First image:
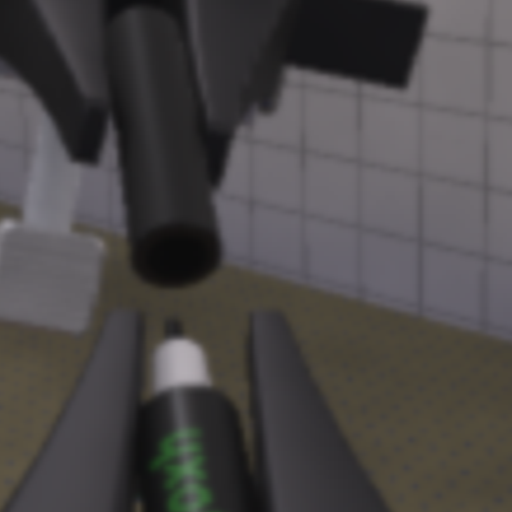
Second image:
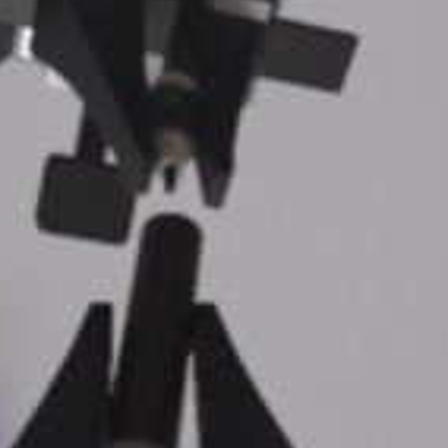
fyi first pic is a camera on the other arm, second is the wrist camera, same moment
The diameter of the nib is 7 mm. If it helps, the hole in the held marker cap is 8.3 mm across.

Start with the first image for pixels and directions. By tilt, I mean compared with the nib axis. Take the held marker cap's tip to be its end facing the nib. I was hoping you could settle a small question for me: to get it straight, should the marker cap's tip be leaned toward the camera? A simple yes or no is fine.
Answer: Yes

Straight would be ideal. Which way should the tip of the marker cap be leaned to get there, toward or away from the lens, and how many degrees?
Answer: Toward the lens, 15°

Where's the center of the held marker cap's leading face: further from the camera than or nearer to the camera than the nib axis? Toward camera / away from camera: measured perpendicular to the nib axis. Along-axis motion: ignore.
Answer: Nearer

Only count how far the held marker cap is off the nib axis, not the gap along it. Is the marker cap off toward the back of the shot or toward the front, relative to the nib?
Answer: Toward the front

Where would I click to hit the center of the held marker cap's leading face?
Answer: (177, 257)

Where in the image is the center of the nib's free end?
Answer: (172, 324)

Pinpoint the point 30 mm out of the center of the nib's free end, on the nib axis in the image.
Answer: (156, 216)

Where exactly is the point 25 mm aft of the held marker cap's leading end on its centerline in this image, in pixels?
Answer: (157, 138)

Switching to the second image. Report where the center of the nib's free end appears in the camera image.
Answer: (169, 190)

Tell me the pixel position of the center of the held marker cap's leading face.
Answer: (172, 233)

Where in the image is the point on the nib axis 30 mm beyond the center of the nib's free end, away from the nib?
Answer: (167, 271)

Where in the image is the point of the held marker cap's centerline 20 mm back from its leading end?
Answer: (160, 313)

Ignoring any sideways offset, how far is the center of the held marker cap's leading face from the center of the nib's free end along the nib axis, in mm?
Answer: 11 mm

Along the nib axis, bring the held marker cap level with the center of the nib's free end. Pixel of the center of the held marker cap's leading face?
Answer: (172, 206)

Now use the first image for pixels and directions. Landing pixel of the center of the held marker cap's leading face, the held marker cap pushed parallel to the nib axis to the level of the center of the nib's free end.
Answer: (184, 300)
